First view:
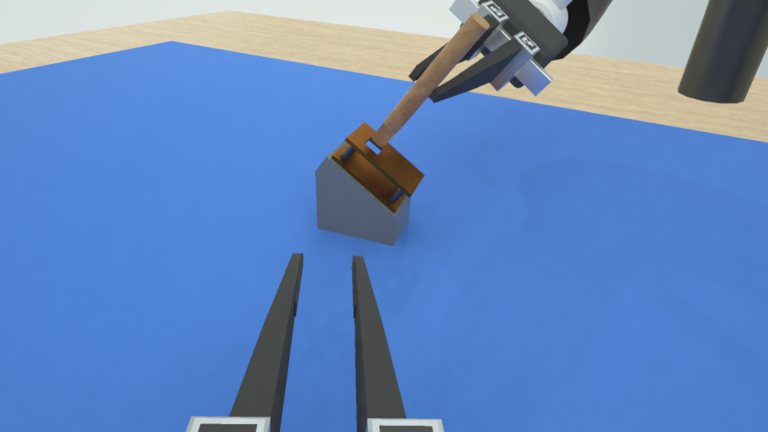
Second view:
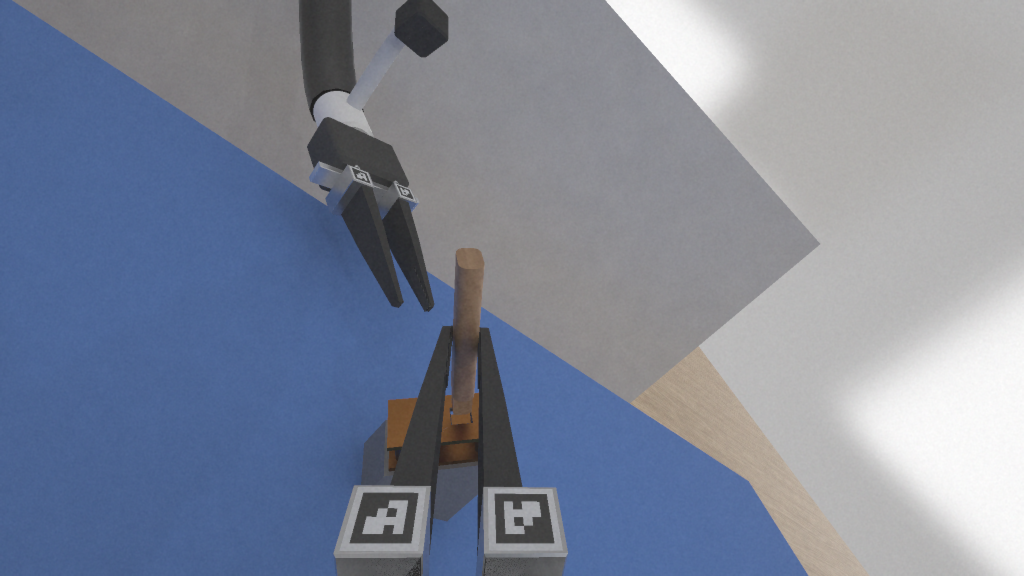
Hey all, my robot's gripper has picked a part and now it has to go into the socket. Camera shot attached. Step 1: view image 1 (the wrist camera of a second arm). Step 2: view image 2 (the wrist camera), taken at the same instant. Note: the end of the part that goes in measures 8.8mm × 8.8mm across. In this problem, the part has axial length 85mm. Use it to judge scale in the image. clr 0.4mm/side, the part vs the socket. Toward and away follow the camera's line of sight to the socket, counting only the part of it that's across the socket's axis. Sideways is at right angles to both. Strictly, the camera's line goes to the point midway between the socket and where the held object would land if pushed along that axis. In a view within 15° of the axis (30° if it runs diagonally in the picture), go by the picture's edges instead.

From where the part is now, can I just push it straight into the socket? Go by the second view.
Yes. It's lined up and straight, so guide it straight in.

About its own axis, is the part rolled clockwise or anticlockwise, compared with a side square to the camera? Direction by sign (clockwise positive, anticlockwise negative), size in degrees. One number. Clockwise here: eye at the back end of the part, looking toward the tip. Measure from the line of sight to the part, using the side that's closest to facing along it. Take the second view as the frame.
-9
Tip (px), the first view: (377, 142)
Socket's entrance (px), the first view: (374, 145)
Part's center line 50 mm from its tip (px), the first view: (433, 76)
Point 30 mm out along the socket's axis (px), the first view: (405, 108)
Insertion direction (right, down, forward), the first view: [-0.56, 0.58, 0.58]
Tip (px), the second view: (461, 410)
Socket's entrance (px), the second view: (460, 415)
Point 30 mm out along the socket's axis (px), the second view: (463, 370)
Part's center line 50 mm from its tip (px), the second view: (465, 329)
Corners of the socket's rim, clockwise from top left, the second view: (450, 408), (469, 406), (471, 422), (452, 424)
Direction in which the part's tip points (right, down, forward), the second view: [-0.10, 0.83, 0.55]
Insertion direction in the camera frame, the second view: [-0.10, 0.83, 0.55]
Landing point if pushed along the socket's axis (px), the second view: (460, 415)
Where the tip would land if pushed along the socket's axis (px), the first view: (374, 146)
